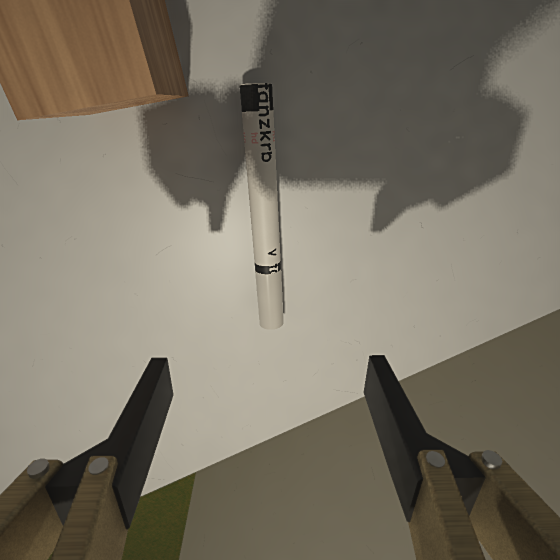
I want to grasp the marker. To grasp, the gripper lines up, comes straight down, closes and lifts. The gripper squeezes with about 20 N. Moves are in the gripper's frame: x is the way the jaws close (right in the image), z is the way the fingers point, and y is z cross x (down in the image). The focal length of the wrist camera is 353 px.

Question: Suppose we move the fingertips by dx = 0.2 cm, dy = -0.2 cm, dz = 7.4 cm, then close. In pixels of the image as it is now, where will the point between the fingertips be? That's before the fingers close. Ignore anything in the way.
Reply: [272, 283]

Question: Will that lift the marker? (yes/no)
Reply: no
